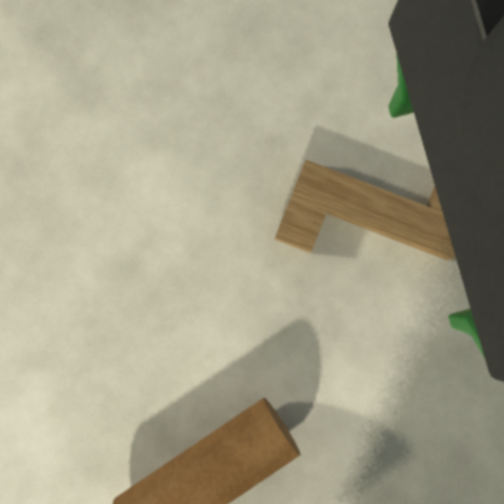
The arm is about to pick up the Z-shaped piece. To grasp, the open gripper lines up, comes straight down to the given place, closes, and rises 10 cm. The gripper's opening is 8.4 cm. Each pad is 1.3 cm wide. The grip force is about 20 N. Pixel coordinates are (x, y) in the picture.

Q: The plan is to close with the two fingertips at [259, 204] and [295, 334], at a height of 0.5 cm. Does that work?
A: No
